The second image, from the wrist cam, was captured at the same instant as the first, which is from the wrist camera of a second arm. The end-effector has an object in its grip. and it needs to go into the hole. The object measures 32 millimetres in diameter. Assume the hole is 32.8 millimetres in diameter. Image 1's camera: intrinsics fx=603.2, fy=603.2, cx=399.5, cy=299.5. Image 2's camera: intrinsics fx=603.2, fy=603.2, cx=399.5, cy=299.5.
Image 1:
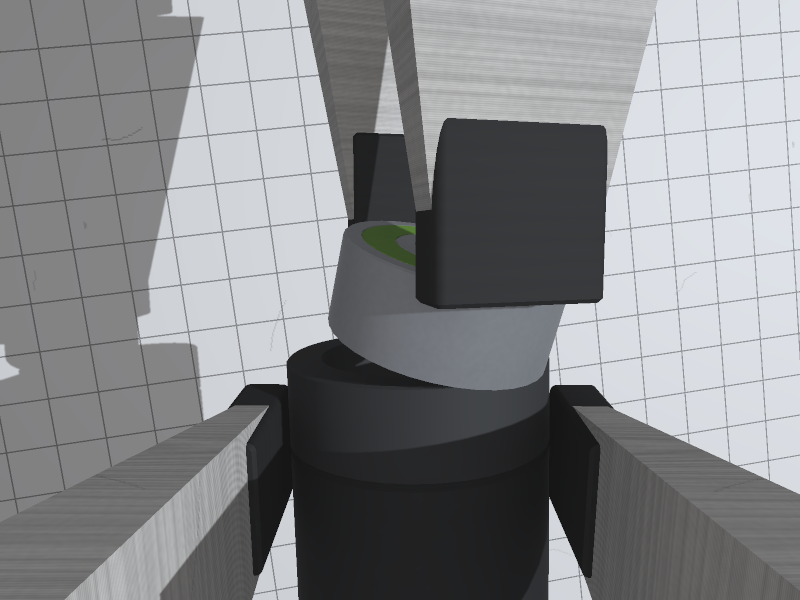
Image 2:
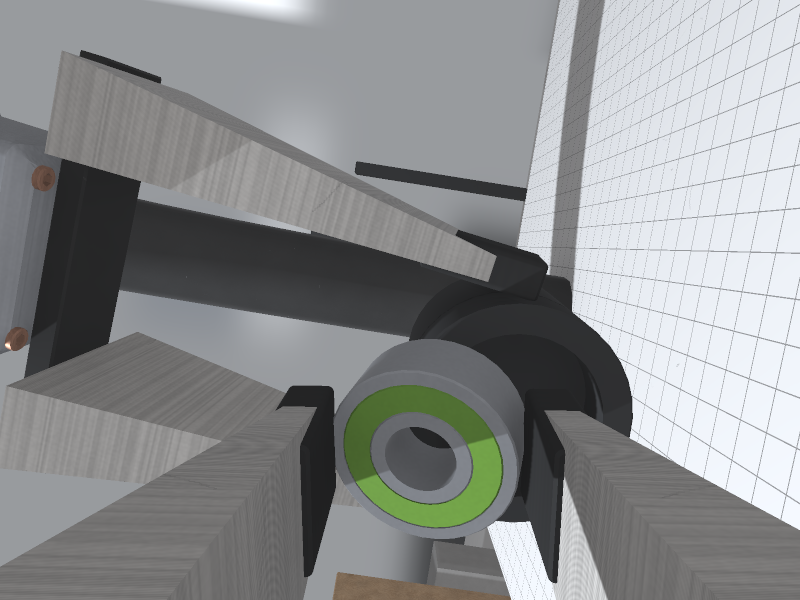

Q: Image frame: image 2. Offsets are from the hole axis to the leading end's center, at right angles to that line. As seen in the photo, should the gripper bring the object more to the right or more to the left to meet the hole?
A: It should bring it more to the right.
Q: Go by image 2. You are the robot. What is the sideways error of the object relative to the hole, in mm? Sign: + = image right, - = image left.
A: -14 mm
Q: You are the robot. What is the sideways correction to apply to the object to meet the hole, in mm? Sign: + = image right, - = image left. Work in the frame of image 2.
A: +14 mm
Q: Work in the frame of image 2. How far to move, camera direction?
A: 5 mm away from the camera.
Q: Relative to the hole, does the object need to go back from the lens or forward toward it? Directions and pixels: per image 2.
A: Back from the lens, 5 mm.
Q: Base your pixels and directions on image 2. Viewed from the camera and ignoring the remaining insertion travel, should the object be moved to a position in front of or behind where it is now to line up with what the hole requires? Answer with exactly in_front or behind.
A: behind
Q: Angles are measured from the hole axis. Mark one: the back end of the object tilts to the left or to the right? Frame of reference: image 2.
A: left
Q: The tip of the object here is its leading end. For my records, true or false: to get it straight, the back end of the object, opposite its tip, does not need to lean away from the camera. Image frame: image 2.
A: True
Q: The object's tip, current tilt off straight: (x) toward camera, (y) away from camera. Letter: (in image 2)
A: x
